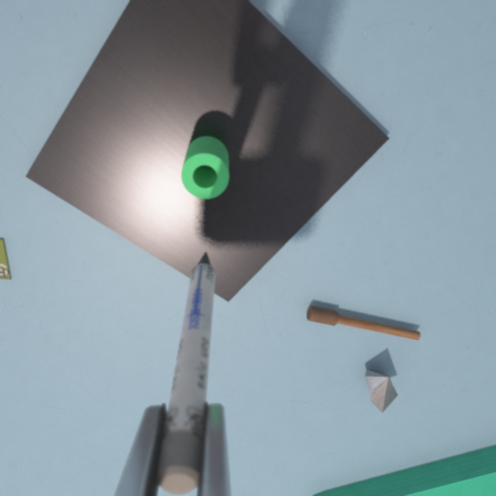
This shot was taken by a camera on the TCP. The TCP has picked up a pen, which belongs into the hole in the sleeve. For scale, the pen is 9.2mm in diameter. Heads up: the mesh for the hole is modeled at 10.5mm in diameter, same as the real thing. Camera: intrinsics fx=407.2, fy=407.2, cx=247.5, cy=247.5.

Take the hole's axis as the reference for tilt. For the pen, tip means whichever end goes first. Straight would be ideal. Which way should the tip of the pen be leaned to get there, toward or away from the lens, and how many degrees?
Toward the lens, 1.6°
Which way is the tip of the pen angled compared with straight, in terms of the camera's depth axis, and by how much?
Away from the camera, 1.6°
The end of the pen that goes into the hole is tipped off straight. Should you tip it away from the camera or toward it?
toward
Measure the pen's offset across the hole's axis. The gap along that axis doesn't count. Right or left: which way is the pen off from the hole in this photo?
It's off to the right.
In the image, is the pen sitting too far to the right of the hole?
Yes
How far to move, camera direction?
25.8 mm toward the camera.
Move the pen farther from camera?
No
